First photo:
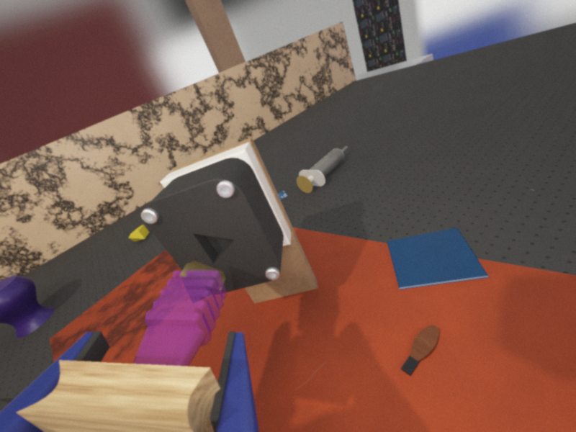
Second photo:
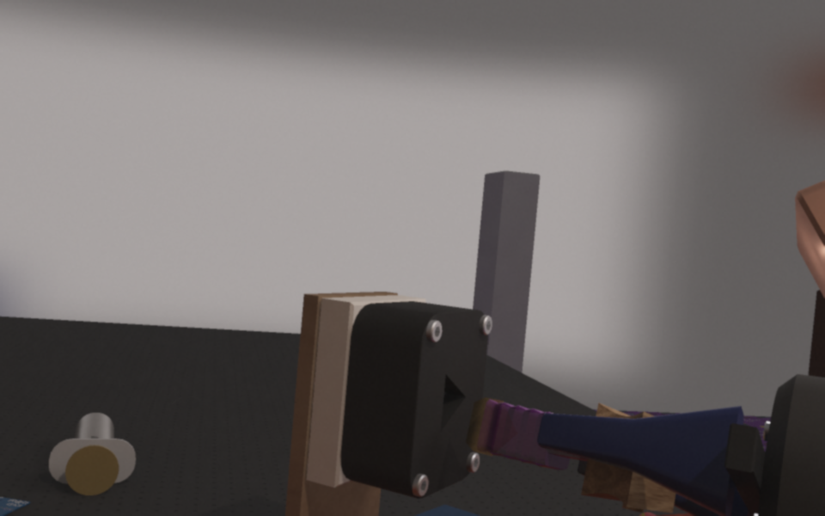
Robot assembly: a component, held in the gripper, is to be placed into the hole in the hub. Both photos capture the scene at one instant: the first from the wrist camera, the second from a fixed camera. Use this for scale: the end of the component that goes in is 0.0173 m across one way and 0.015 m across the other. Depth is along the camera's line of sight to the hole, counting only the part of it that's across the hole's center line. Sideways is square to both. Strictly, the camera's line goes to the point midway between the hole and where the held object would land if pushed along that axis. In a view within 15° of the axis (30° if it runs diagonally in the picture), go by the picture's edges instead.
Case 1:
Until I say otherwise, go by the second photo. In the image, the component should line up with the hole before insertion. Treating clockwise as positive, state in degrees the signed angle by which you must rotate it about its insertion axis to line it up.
-15°
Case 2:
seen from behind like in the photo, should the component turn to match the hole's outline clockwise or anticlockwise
anticlockwise
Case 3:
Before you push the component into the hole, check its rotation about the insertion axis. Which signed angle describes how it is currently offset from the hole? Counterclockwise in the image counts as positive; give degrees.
-15°
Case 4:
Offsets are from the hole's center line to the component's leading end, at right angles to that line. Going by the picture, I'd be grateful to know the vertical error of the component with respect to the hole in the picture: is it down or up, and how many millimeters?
Down, 6 mm
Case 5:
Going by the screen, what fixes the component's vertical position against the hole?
Bring it higher
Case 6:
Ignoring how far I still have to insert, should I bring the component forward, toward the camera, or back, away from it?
I should bring it back.
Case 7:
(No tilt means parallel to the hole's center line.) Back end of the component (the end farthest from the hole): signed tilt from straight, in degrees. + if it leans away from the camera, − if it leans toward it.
-4°
